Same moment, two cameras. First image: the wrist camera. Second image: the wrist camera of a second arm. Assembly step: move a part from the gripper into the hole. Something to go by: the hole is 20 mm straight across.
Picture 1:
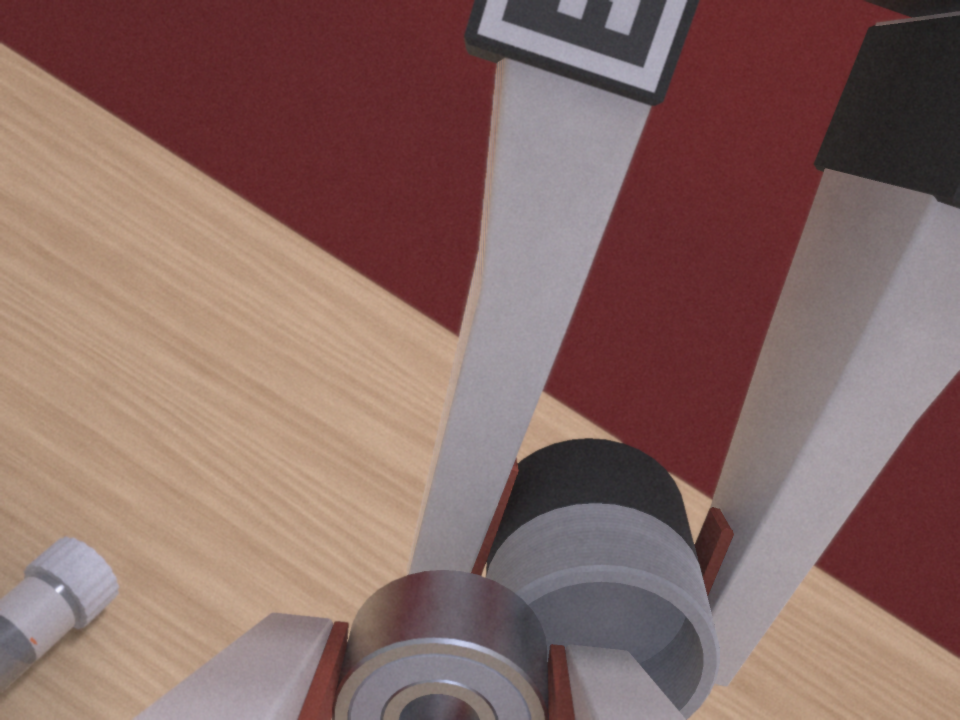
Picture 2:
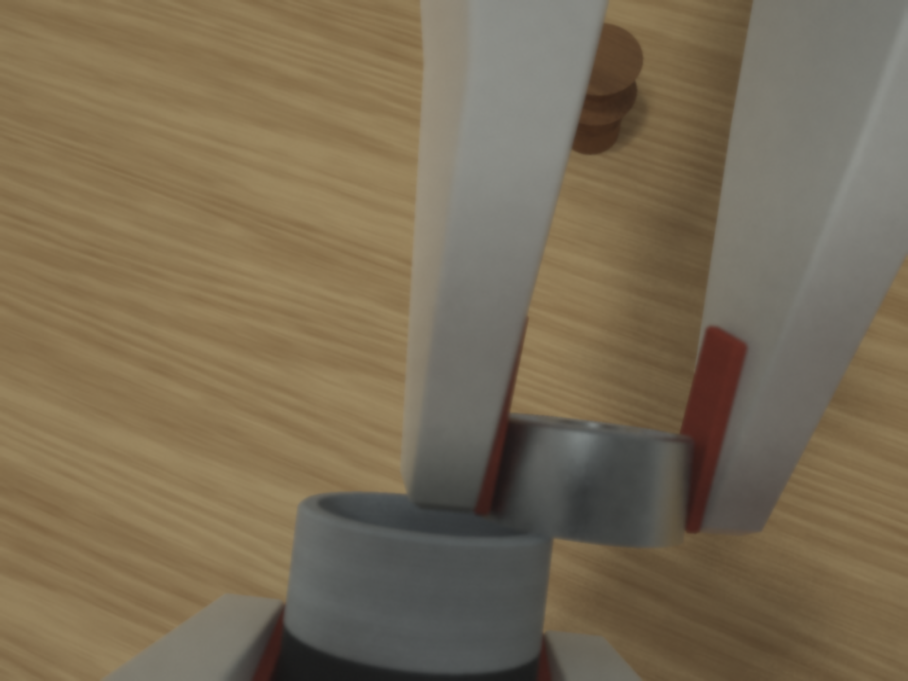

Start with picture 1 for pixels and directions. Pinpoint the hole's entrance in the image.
(599, 664)

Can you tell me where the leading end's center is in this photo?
(447, 650)

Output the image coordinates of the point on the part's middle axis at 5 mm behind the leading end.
(443, 687)

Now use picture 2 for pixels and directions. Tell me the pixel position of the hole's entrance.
(426, 513)

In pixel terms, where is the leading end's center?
(579, 524)

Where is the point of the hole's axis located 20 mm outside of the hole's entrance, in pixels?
(452, 296)

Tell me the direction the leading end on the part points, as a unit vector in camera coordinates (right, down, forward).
[-0.12, 0.99, -0.03]

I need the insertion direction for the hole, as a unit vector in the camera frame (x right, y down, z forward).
[-0.12, 0.99, -0.03]

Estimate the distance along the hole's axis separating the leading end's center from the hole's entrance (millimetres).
0.1 mm

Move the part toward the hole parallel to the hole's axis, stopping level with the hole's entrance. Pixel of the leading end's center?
(579, 526)

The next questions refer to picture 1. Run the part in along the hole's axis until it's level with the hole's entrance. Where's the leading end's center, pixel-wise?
(447, 649)

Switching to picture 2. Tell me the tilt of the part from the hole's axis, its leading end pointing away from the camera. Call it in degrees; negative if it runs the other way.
0

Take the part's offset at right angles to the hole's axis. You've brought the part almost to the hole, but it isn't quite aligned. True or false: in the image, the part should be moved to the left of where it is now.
True

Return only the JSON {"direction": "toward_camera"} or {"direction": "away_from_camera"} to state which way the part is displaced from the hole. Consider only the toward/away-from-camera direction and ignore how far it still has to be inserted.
{"direction": "away_from_camera"}

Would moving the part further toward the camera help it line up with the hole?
Yes

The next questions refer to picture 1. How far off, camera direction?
1.5 mm too close to the camera.

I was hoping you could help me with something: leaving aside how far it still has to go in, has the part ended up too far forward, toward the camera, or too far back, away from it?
forward

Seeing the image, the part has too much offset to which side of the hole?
The left

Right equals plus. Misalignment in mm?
-14.8 mm
